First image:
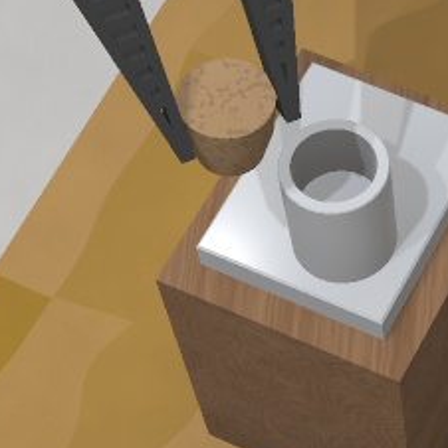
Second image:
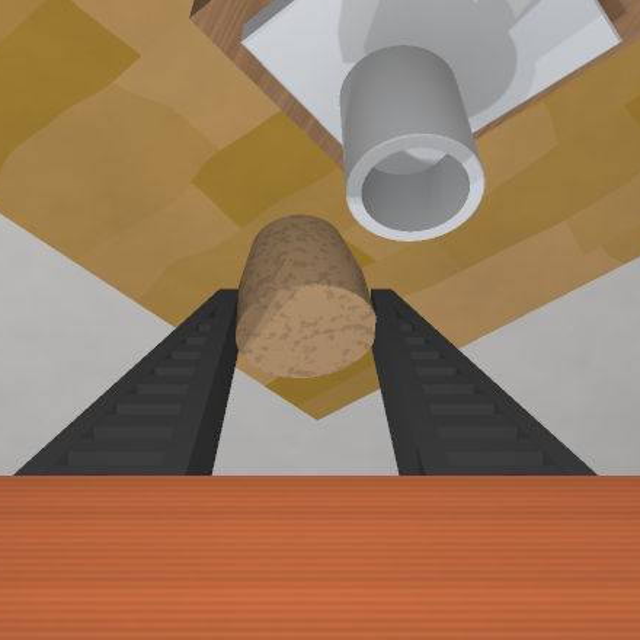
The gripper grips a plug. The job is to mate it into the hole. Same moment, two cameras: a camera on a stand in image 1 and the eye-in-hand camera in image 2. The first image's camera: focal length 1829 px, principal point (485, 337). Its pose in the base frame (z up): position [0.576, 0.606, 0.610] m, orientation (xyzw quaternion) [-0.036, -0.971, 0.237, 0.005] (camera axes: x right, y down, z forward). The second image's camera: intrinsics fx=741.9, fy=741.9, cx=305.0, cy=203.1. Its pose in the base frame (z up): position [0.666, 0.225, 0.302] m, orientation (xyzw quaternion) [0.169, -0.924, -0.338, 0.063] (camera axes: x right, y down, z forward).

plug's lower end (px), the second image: (297, 249)
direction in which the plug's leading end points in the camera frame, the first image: [-0.07, 0.49, 0.87]
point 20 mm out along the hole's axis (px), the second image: (426, 251)
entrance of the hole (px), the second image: (415, 191)
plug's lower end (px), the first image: (230, 147)
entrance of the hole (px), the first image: (333, 165)
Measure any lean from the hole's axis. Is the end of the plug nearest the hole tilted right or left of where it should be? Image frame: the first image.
left
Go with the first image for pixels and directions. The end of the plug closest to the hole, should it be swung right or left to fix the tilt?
It should be swung right.
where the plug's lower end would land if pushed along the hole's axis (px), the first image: (240, 191)
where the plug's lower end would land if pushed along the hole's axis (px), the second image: (298, 181)
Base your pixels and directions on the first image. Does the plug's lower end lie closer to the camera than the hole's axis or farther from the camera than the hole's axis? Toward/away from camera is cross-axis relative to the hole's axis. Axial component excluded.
closer
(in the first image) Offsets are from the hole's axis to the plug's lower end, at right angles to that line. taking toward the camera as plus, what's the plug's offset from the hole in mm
+3 mm
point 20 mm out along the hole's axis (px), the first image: (327, 126)
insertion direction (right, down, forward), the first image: [0.01, 0.46, 0.89]
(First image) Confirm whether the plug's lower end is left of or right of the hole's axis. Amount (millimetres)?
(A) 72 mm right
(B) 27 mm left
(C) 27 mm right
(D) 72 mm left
B
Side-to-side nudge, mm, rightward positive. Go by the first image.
27 mm
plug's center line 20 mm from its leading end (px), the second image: (305, 323)
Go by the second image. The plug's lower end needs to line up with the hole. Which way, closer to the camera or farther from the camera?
farther
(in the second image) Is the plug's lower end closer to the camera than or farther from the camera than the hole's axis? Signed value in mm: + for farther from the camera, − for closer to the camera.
-6
